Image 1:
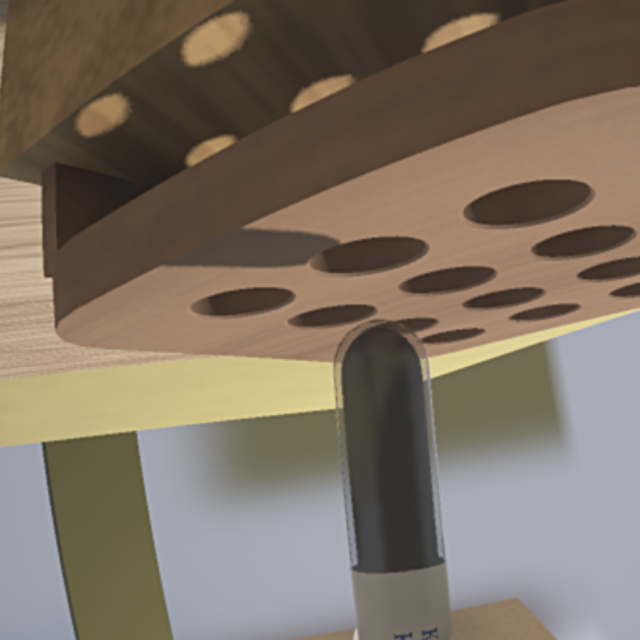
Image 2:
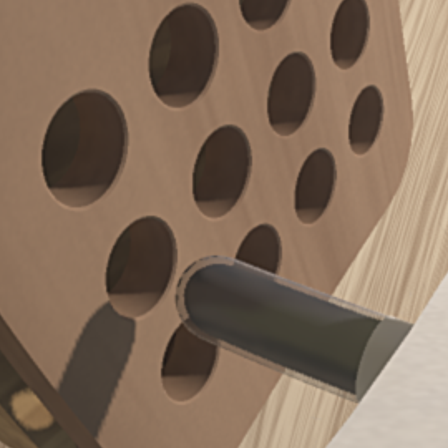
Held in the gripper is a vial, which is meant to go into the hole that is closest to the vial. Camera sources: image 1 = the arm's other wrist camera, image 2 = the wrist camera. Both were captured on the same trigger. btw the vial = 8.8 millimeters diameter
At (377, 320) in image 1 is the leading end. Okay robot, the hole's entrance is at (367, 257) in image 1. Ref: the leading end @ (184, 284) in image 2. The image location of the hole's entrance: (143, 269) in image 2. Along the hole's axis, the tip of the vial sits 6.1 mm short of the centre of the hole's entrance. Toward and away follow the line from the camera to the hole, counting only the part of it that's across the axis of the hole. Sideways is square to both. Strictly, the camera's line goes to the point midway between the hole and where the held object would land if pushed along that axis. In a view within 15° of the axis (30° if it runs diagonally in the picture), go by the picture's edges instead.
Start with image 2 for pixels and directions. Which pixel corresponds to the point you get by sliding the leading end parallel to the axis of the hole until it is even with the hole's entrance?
(142, 269)

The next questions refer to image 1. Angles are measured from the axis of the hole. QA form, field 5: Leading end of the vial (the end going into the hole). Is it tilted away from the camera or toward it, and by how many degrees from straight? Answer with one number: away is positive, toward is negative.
-2°

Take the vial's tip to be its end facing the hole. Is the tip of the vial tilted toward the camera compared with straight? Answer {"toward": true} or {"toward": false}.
{"toward": true}

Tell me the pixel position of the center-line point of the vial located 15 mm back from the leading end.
(390, 484)

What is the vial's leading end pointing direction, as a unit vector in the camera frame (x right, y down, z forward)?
[-0.09, -1.00, 0.00]

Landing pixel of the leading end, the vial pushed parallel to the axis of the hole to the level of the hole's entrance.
(367, 257)

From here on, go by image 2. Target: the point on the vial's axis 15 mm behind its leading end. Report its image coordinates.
(308, 335)

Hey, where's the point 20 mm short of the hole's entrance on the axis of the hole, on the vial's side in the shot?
(296, 322)
